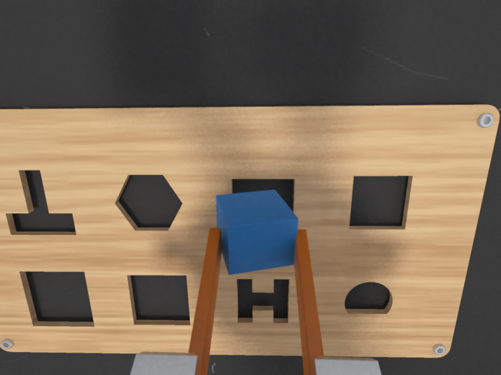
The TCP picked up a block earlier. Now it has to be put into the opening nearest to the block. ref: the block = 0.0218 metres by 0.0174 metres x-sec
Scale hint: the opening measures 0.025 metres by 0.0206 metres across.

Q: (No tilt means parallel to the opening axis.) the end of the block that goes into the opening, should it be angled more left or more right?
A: right
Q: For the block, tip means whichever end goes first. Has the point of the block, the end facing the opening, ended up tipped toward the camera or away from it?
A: Toward the camera
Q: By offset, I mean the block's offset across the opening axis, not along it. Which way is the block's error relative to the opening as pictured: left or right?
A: Left
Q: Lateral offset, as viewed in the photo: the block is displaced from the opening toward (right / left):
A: Left
